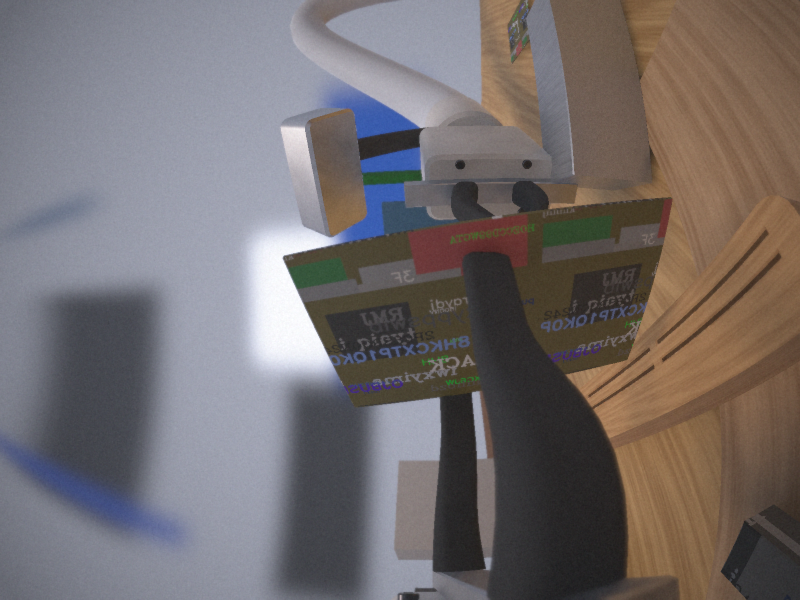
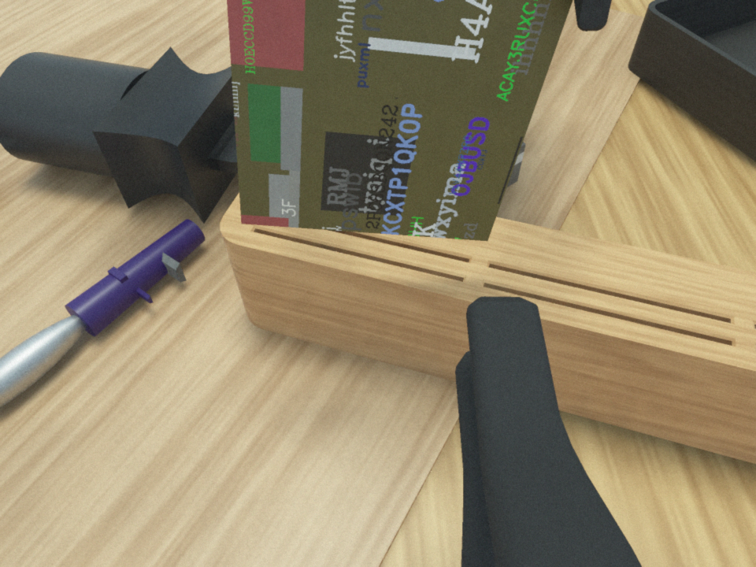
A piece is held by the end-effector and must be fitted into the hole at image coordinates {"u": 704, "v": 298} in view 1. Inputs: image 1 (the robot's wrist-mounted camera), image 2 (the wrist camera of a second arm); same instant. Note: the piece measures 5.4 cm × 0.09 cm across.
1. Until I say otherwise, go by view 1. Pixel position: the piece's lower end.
(650, 291)

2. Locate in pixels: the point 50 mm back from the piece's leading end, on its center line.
(469, 324)

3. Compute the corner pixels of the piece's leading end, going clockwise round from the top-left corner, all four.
(670, 202), (672, 204), (628, 357), (627, 354)

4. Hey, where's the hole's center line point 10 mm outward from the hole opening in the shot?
(679, 298)

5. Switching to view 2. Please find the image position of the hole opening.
(354, 252)

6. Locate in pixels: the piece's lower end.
(367, 232)

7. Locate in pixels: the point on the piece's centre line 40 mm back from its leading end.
(392, 59)

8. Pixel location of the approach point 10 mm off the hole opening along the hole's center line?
(353, 223)

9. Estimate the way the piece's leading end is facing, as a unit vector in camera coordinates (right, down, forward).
[-0.12, 0.67, 0.73]

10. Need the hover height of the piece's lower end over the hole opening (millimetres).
14.5 mm

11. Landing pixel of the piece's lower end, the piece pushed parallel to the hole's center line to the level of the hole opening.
(368, 274)

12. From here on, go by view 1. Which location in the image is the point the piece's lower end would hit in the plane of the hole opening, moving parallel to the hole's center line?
(687, 291)

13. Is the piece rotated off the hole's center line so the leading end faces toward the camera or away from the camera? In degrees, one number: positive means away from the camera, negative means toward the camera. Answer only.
-2

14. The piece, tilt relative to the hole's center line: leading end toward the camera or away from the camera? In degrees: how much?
Toward, 2°

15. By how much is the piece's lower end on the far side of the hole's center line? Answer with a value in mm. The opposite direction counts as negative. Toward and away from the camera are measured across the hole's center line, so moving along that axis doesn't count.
+7.5

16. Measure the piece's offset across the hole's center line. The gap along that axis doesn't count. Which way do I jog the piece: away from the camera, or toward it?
toward

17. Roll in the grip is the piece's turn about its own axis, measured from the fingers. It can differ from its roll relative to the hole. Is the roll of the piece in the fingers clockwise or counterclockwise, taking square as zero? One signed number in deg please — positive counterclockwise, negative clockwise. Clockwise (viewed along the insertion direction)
+10

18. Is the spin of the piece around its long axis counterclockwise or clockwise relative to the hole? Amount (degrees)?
Counterclockwise, 19°

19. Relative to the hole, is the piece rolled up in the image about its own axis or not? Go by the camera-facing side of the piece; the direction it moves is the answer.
Yes

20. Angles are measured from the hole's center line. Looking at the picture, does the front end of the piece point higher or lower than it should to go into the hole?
higher

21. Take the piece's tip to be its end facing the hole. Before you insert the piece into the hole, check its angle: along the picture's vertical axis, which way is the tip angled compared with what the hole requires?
Up
